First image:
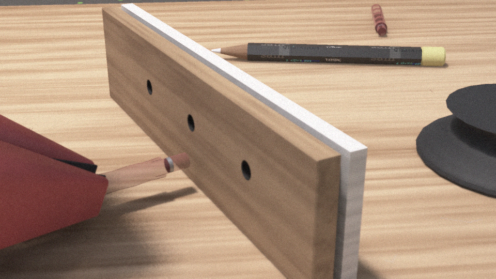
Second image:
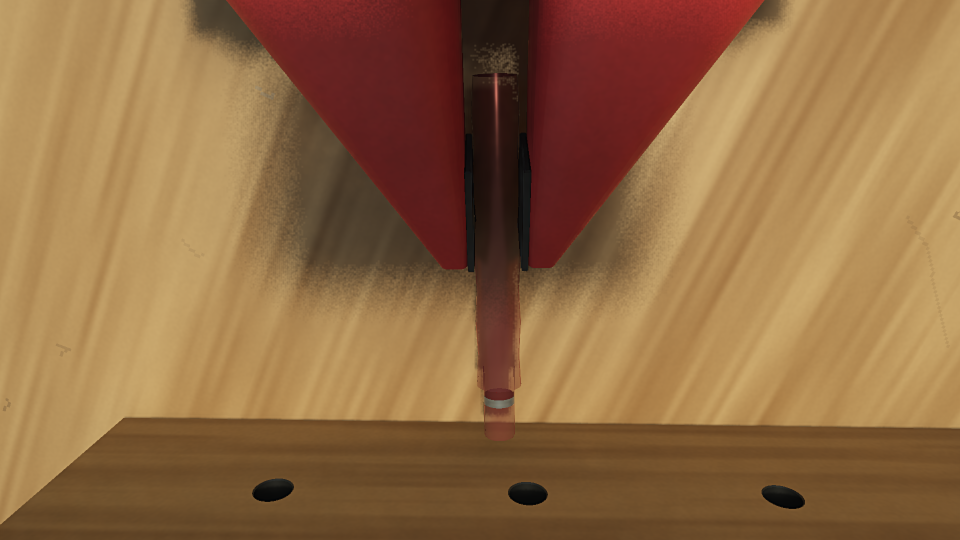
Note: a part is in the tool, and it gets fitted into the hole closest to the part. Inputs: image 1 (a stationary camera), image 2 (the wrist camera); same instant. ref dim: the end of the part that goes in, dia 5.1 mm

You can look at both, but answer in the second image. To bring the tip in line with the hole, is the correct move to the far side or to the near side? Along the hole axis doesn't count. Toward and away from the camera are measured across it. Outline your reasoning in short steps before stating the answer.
The second image: tip at (499, 434), hole at (527, 493)
The first image: tip at (186, 159), hole at (190, 122)
Let g be the gap along the axis, d the offset away from the second image's camera, and s the offset to the right in the second image
s ≈ -4.7 mm
In the second image it looks 9.0 mm out along the axis: 0.83 g + 0.56 d + 0.02 s = 9.0
In the first image it looks 11.8 mm across the axis (down is positive): 0.88 d - 0.48 s = 11.8
Solving: g = 3.6 mm, d = 10.8 mm
Answer: Near side
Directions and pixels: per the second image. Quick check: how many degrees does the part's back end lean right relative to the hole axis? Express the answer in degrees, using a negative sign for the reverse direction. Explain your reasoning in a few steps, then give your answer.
Tip at (499, 434)
50 mm back along its center line: (495, 128)
If it were straight, that would be at (506, 128)
The difference has a component of 10.8 px left
At about 6.7 px/mm, that's 10.8 / 6.7 = 1.6 mm
Its back end leans asin(1.6 / 50) = 2° that way, so its tip points right
Answer: -2
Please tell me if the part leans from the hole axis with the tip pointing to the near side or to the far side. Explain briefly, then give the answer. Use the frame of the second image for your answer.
If it were straight, the part would be seen about 61° from end-on
It's seen about 63° from end-on
Its back end leans 63 - 61 = 2° to the far side, so its tip points to the near side
Answer: Near side
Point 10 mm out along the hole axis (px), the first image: (162, 128)
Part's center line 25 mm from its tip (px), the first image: (115, 180)
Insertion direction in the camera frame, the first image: [0.88, -0.20, 0.43]
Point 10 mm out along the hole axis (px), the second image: (529, 433)
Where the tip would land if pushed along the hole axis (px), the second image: (499, 454)
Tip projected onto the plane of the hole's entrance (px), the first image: (197, 157)
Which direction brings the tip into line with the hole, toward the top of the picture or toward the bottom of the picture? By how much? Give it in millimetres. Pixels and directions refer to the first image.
Up, 11.7 mm
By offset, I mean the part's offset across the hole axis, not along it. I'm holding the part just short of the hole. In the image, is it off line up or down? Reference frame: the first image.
down
